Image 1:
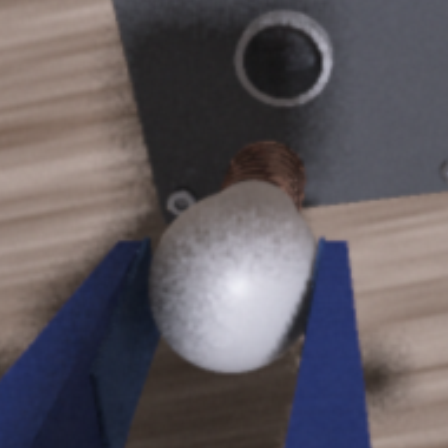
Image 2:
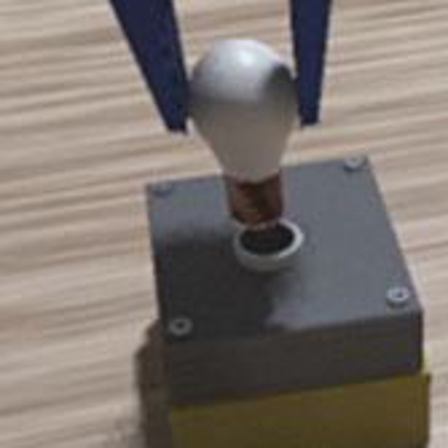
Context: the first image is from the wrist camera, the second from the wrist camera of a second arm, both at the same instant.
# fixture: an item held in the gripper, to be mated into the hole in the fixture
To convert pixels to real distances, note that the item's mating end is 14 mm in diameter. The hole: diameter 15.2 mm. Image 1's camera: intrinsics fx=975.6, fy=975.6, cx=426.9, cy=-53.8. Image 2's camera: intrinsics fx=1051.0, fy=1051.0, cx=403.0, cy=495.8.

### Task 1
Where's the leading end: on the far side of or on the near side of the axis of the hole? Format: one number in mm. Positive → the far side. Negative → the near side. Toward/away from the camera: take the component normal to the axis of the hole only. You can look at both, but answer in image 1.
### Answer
13.3
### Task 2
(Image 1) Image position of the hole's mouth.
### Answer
[282, 62]
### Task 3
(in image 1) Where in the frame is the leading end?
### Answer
[267, 174]
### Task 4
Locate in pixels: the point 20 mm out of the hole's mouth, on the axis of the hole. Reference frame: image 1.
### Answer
[266, 108]
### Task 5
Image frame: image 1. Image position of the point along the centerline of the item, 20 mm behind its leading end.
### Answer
[248, 240]
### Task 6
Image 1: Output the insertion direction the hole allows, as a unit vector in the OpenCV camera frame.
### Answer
[0.00, -0.27, 0.96]
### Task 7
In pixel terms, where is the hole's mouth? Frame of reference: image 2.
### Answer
[267, 238]
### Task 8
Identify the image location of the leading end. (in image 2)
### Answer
[257, 213]
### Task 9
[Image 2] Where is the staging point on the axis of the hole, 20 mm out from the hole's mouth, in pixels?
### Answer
[259, 171]
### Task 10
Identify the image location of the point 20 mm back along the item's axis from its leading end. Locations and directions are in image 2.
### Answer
[248, 139]
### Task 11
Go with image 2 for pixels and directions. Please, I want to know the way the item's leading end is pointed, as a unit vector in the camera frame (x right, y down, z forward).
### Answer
[0.00, 0.64, 0.77]
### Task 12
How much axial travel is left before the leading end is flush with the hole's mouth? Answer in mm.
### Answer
17.3 mm
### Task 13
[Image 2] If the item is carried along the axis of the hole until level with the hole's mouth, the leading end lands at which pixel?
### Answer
[264, 270]
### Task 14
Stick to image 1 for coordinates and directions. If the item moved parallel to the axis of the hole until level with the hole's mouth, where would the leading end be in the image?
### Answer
[282, 129]
